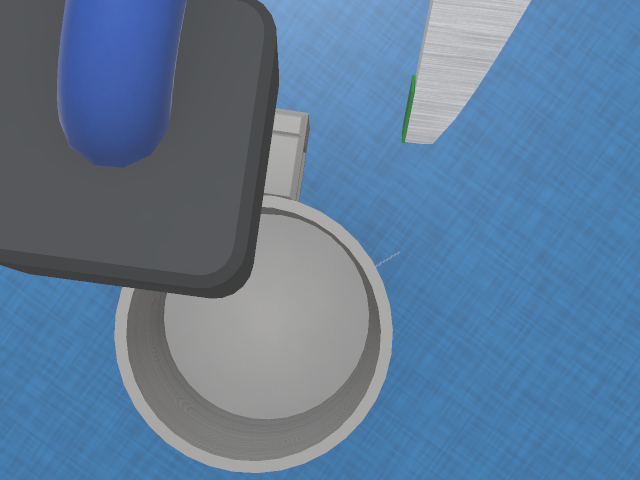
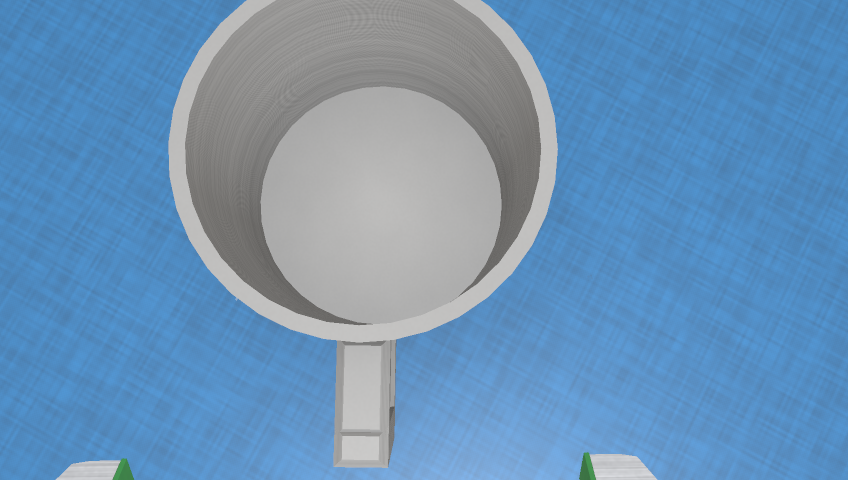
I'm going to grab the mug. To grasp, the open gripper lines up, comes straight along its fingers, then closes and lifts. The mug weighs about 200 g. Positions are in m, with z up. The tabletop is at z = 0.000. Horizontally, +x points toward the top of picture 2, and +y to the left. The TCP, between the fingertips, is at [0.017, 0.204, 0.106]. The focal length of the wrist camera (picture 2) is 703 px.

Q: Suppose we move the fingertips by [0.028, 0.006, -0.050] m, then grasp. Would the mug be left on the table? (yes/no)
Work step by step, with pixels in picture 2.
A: Open fingertips: [197, 301] and [502, 298]
Their height above the table: 0.056 m
Way in: clear.
The fingers overlap it by 0.018 m from their tips.
Width at the pads: 0.020 m
Once gripped, the pads press on it head-on.
Weight: about 200 g
Center of mass: [375, 207]
The pads can hold that.
Answer: no
